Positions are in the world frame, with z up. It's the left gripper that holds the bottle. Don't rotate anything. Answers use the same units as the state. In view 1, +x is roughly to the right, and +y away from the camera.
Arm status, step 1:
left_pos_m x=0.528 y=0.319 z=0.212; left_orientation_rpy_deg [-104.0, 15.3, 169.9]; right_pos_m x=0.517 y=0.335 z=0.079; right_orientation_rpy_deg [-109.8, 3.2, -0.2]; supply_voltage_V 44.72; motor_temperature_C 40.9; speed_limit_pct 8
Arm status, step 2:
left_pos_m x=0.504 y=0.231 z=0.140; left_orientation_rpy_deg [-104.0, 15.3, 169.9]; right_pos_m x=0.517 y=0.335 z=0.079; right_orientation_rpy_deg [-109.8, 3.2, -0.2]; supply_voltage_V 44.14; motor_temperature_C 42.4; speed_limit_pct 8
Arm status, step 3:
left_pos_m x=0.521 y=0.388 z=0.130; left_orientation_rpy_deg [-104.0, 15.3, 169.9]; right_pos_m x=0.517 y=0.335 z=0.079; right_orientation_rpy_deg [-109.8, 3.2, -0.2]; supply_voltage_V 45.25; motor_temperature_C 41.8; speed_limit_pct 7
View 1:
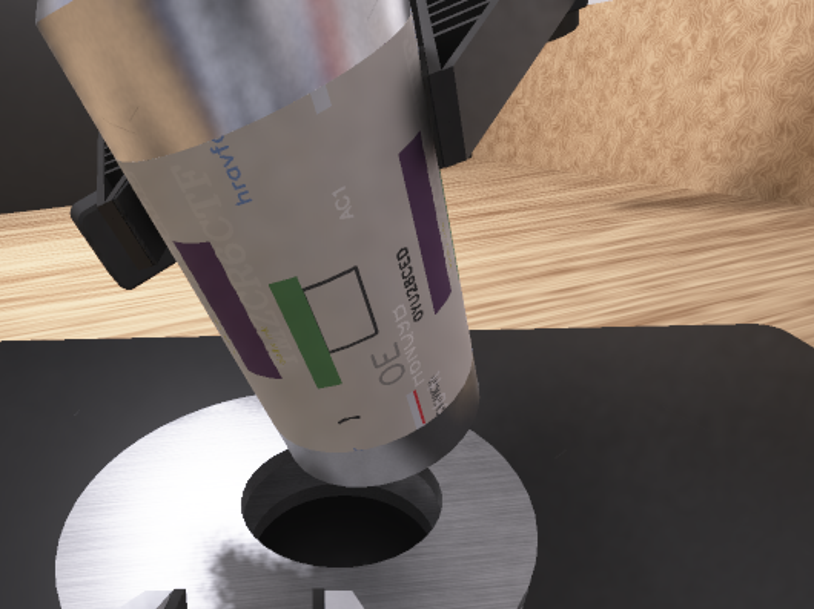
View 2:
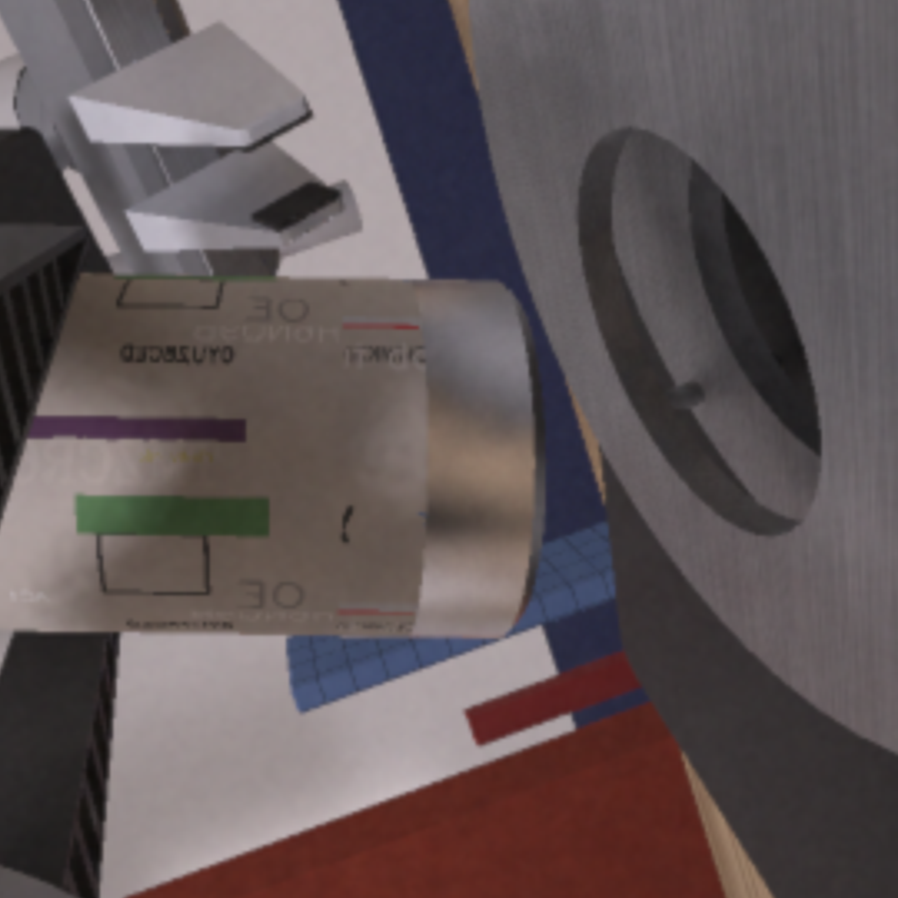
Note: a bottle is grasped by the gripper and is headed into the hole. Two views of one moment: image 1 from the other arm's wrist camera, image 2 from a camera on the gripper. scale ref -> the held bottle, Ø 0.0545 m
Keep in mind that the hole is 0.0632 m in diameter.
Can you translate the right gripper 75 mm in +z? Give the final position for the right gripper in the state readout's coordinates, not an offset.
x=0.517 y=0.335 z=0.154
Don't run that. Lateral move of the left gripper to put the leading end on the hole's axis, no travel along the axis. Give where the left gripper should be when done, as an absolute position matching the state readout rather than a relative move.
x=0.509 y=0.389 z=0.130
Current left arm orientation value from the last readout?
[-104.0, 15.3, 169.9]
